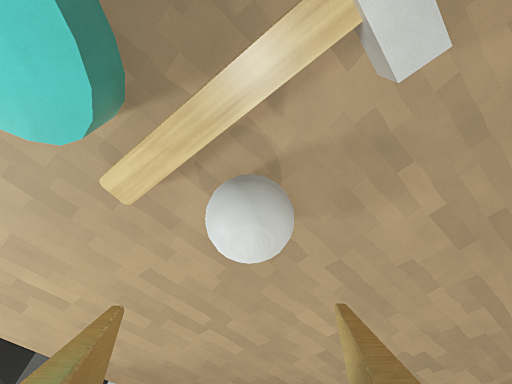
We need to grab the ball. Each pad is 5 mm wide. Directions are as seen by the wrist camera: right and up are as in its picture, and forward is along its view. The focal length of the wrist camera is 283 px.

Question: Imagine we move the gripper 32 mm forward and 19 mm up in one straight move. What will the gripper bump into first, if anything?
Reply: Nothing

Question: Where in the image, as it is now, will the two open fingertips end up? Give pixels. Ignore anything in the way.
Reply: [150, 249] and [318, 248]
